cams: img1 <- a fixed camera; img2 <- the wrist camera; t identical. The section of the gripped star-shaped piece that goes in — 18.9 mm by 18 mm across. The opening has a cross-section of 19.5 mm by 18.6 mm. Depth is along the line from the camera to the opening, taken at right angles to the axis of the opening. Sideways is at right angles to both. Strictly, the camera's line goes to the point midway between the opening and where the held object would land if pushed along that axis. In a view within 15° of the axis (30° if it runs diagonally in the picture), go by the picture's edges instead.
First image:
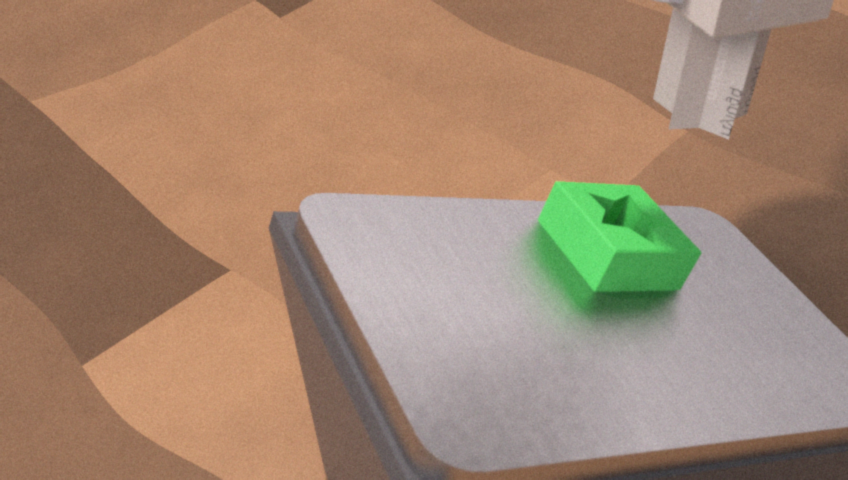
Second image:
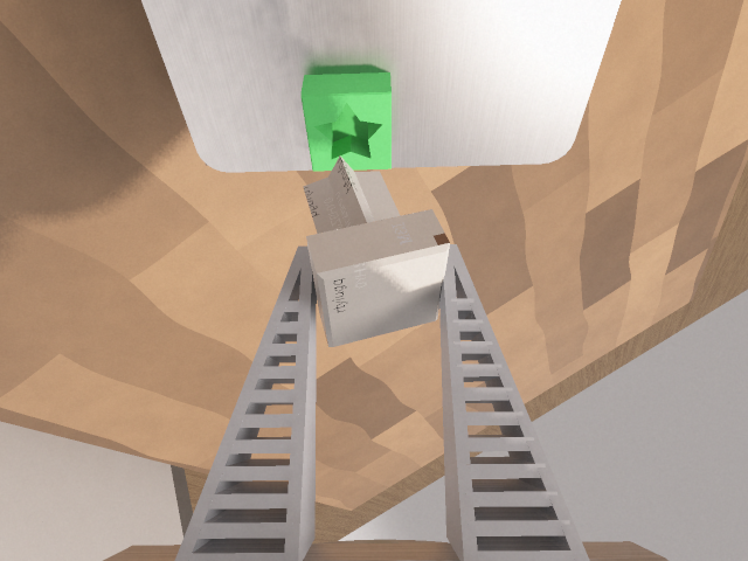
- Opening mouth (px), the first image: (628, 215)
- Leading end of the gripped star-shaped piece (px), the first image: (699, 113)
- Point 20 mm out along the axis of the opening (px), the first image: (668, 137)
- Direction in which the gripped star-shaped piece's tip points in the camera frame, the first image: [-0.05, 0.78, 0.62]
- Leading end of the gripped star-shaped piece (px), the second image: (342, 188)
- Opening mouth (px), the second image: (349, 135)
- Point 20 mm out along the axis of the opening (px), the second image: (347, 179)
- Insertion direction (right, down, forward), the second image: [0.00, -0.77, 0.64]
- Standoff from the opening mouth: 28.2 mm
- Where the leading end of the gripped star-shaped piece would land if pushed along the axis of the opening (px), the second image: (346, 123)
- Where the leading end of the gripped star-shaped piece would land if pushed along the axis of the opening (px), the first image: (640, 226)
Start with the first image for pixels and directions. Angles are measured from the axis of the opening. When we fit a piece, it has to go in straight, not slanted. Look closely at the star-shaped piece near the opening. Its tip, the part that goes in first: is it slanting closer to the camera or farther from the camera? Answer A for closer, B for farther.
B
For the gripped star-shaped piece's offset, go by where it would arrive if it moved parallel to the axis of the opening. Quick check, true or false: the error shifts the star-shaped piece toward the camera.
True
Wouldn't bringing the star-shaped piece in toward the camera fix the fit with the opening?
No
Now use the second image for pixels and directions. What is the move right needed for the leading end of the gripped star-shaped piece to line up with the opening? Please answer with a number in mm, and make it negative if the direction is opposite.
1.0
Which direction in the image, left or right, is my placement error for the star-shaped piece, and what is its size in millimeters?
Left, 1.0 mm
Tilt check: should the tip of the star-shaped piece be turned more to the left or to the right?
right
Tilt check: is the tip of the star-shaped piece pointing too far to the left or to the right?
left
